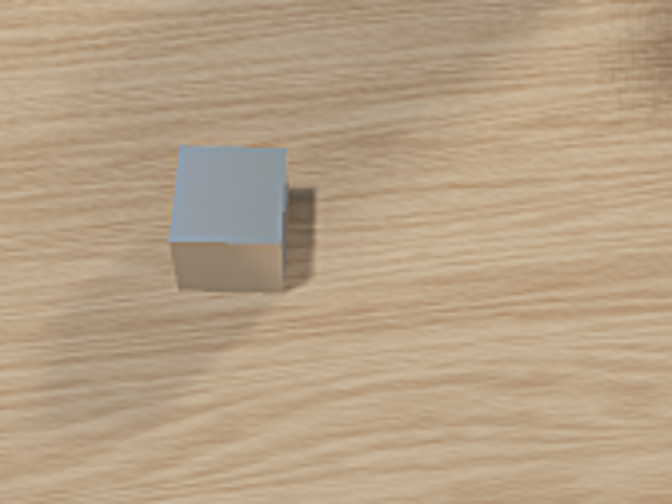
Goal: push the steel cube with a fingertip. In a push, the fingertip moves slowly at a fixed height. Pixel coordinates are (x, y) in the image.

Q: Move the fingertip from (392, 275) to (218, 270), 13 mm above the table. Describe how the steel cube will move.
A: It slides, and turns clockwise by about 55° (seen from above).

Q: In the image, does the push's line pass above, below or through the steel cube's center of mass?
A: Below it

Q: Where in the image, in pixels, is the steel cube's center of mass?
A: (232, 220)

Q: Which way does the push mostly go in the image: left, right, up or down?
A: left
